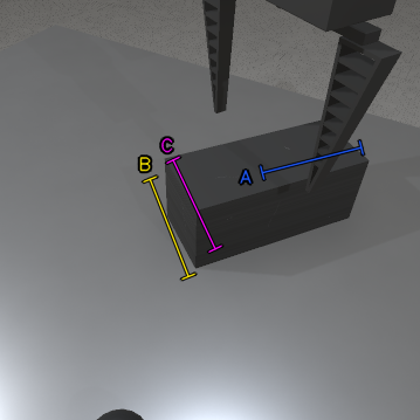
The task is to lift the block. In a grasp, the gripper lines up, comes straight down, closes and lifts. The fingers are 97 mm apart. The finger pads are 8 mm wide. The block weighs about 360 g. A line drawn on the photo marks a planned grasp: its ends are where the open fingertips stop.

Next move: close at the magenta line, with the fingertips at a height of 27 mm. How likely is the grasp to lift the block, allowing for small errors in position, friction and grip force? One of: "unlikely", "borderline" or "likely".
likely
